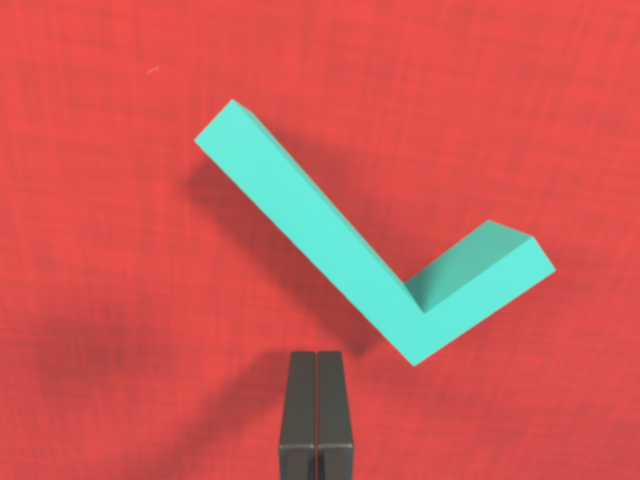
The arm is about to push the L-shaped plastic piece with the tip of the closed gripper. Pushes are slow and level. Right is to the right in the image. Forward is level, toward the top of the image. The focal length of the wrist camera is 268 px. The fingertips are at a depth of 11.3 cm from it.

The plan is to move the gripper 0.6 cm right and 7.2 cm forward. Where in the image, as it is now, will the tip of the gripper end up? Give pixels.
(332, 197)

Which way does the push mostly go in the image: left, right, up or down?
up

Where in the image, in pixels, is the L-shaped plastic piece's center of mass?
(374, 253)

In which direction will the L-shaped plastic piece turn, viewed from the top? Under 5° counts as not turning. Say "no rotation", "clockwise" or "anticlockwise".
clockwise

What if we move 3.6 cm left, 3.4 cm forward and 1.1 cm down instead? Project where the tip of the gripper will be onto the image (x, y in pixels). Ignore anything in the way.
(229, 284)

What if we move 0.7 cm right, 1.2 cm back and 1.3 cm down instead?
(331, 368)

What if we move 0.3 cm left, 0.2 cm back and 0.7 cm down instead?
(309, 361)
